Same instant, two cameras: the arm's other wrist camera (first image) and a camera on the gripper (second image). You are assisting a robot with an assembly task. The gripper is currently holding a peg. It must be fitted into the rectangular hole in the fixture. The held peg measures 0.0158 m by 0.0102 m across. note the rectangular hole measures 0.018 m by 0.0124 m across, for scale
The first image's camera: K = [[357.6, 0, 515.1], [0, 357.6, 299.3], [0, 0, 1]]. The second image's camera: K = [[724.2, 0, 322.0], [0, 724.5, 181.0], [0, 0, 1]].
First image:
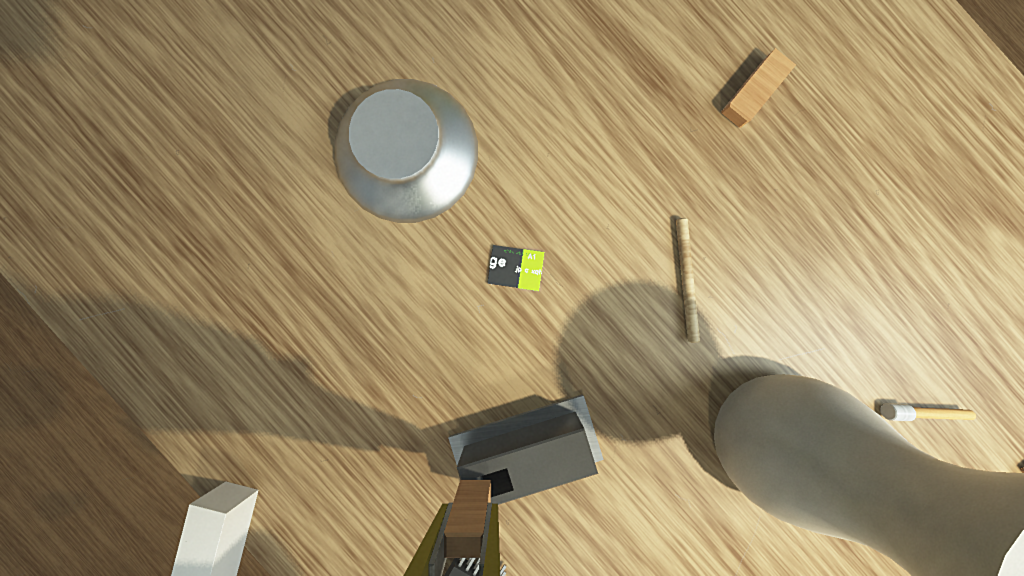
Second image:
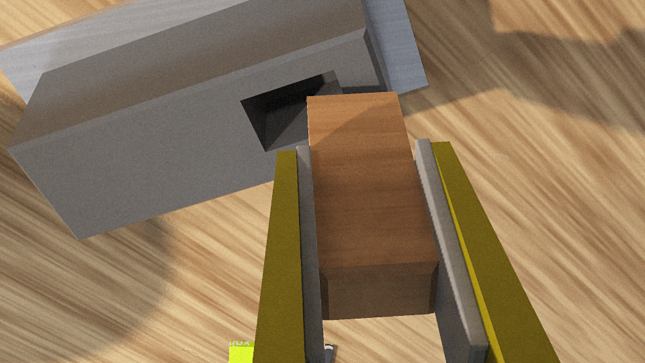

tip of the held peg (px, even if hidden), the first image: (475, 488)
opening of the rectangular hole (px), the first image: (494, 484)
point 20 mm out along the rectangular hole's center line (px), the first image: (491, 506)
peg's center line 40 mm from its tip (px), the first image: (464, 540)
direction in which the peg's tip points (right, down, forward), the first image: [0.00, 0.00, 1.00]
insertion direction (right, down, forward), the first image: [0.00, 0.00, 1.00]
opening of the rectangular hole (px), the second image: (298, 112)
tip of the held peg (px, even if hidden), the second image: (351, 114)
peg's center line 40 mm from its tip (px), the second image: (375, 274)
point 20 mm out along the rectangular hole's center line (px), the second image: (301, 180)
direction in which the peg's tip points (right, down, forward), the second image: [-0.05, -0.62, 0.78]
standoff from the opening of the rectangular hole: 0.28 cm
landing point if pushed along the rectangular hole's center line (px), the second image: (349, 106)
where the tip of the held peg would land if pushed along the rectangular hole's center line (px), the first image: (476, 485)
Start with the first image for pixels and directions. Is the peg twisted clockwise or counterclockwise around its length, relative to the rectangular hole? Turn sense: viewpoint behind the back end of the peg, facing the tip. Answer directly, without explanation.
clockwise
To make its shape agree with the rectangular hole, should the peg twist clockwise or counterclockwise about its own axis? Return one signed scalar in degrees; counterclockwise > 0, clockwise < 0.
17
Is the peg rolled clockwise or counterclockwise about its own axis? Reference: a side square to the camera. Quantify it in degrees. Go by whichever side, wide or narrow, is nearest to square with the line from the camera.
counterclockwise, 12°
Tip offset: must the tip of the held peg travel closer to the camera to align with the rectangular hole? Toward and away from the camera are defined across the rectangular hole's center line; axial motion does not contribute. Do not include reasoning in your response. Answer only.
yes
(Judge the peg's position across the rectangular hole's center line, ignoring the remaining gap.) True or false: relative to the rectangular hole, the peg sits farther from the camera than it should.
True
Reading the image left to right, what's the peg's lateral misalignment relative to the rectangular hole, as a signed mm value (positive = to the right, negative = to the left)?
-9.3 mm
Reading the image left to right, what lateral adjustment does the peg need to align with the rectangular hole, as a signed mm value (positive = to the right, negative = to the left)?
+9.3 mm
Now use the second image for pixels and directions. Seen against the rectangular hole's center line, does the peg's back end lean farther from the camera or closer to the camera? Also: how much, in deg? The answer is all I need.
0°
